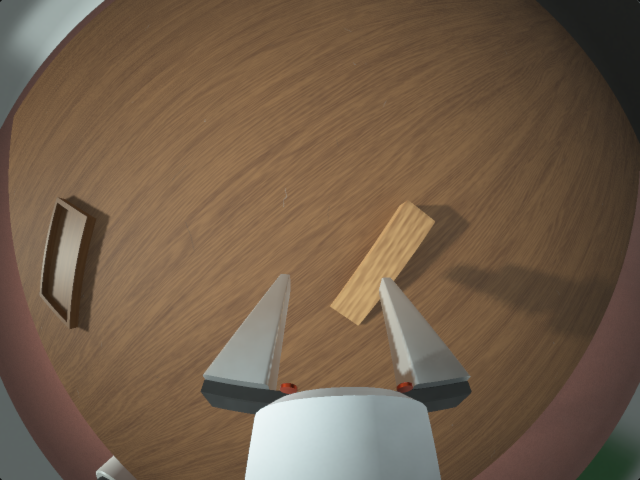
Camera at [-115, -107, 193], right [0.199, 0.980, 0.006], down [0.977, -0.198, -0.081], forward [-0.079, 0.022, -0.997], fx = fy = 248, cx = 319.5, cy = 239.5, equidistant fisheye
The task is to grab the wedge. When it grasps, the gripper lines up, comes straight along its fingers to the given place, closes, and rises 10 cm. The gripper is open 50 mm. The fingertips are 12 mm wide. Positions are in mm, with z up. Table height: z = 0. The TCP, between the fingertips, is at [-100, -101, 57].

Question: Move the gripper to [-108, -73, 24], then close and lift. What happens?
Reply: The fingers miss it, and close on air.

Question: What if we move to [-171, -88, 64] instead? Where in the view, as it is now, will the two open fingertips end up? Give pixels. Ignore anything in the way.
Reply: [287, 152] and [375, 156]

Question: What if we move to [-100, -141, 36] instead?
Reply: [234, 289] and [309, 294]
